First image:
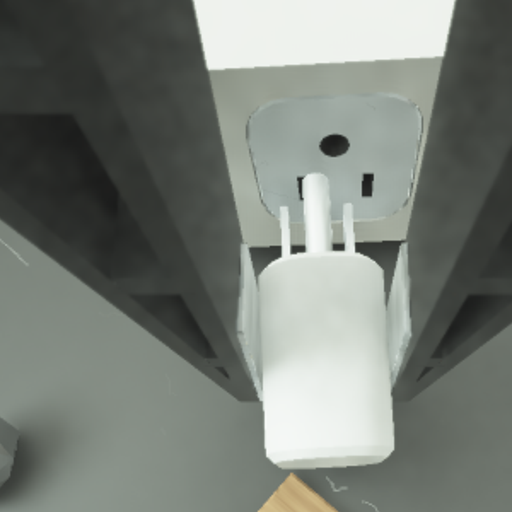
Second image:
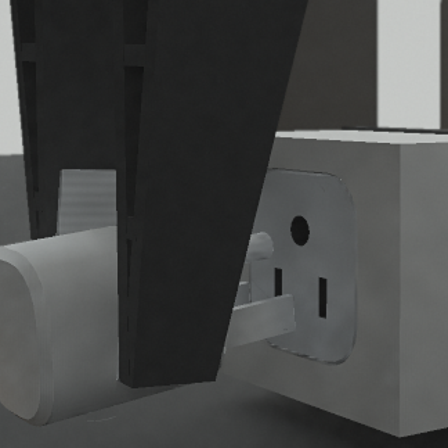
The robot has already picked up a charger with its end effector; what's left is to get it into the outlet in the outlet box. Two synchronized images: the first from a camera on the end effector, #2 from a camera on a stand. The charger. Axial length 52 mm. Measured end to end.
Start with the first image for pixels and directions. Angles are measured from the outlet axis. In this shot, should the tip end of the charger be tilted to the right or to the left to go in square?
It should be tilted to the right.

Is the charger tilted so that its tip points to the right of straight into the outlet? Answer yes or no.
no

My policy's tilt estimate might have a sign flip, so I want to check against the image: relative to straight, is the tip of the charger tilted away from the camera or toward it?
The tip is tilted toward the camera.

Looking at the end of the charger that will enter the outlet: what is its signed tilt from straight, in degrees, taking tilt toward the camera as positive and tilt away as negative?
5°

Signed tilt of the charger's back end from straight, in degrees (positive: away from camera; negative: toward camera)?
+5°

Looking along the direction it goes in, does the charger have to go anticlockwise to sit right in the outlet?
Yes

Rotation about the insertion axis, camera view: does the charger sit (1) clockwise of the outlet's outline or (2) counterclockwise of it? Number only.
1

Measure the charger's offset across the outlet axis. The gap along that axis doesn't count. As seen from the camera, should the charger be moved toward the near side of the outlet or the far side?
near

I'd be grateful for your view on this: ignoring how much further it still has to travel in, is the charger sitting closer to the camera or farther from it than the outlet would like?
farther

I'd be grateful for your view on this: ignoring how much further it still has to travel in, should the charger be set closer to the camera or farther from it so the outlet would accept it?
closer

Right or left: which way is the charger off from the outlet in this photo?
It's off to the left.
